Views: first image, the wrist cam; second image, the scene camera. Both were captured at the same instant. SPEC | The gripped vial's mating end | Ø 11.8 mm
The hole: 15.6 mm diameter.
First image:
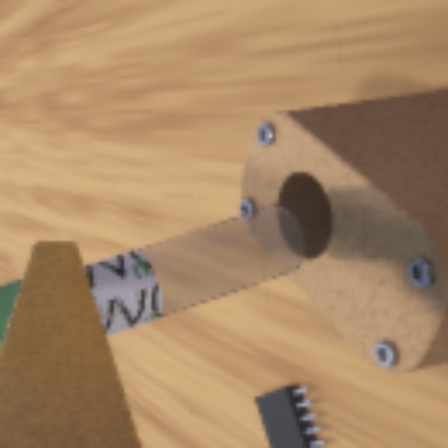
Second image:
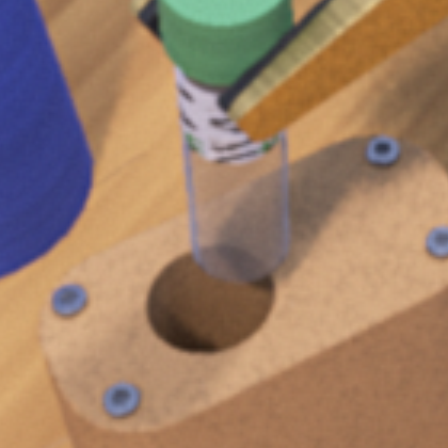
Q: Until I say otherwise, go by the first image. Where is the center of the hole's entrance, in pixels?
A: [303, 215]
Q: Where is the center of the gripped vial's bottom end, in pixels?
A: [286, 237]
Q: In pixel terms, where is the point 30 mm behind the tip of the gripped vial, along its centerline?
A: [125, 291]
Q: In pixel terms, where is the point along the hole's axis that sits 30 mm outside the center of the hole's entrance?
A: [147, 243]
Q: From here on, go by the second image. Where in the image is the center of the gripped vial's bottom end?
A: [241, 243]
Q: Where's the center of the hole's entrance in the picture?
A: [210, 298]
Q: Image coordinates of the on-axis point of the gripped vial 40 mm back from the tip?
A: [229, 47]
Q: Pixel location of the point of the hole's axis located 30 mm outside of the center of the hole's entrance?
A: [173, 140]
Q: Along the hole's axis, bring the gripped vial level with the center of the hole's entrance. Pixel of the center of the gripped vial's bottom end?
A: [248, 277]
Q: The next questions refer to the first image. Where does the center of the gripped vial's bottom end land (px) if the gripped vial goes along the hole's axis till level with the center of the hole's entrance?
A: [321, 230]
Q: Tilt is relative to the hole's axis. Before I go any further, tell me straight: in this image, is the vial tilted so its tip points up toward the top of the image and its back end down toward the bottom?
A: Yes
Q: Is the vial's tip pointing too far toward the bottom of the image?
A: No
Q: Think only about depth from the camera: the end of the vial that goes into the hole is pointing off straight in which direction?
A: Toward the camera
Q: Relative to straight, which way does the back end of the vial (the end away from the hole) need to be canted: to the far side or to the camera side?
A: Camera side
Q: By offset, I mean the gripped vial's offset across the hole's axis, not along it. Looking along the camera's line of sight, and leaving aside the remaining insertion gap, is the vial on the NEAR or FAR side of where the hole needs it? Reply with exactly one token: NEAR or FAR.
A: NEAR
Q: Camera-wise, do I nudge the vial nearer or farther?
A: farther
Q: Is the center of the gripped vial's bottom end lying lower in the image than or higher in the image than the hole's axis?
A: Lower
